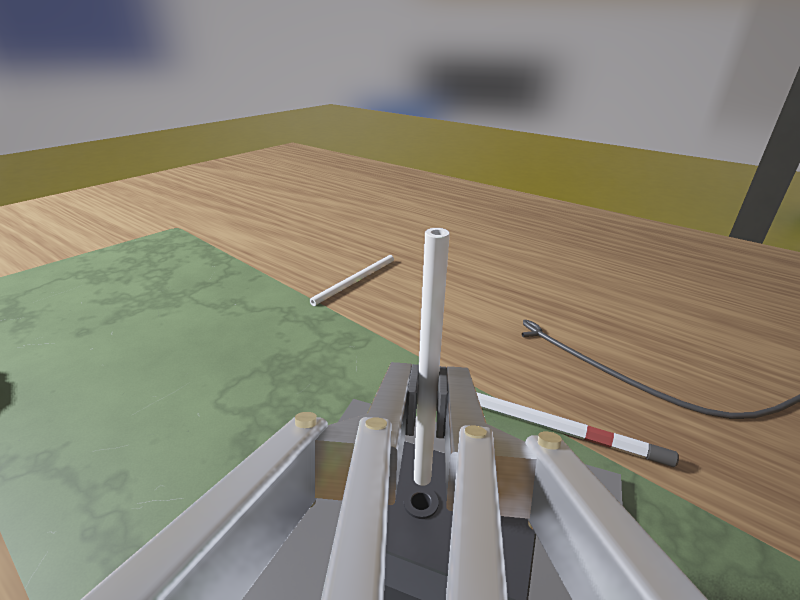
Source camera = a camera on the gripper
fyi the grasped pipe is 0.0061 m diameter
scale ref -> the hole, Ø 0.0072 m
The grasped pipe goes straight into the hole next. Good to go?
Yes. It's lined up and straight, so push it straight in.
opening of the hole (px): (421, 500)
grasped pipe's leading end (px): (422, 478)
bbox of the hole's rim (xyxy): [411, 492, 430, 509]
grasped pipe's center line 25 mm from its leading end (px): (425, 428)
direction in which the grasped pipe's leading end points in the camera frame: [-0.01, 0.86, 0.52]
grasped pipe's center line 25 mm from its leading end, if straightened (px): (425, 428)
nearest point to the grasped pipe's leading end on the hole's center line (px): (422, 477)
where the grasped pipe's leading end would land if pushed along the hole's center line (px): (421, 501)
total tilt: 0°
